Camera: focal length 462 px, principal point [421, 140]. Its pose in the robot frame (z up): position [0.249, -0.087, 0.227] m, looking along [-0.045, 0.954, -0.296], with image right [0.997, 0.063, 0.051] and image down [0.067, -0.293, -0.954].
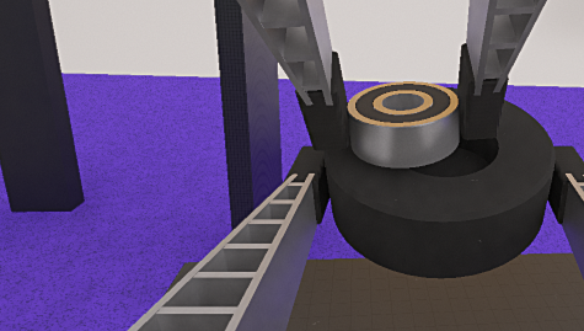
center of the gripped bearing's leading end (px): [405, 139]
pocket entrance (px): [444, 143]
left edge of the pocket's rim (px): [390, 143]
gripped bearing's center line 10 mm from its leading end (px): [403, 110]
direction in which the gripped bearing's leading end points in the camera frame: [0.04, 0.88, 0.48]
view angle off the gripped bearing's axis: 62°
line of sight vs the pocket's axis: 55°
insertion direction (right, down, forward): [0.00, 0.83, 0.56]
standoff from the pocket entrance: 1.9 mm
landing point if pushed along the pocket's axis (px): [405, 144]
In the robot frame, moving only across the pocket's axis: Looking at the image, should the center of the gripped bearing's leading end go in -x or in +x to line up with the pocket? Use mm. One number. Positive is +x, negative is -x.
12.2
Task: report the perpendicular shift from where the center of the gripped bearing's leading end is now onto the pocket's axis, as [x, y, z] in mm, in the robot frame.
[12.2, 1.4, 0.8]
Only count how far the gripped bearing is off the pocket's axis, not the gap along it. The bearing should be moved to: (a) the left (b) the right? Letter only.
b
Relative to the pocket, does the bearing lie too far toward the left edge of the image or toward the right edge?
It lies too far toward the left edge.
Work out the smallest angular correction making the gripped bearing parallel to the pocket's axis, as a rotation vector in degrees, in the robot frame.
[5, 2, 1]
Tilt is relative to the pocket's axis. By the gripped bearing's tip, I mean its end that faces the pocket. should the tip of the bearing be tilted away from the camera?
yes
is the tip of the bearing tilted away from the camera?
no
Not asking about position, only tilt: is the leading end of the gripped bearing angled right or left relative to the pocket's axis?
right
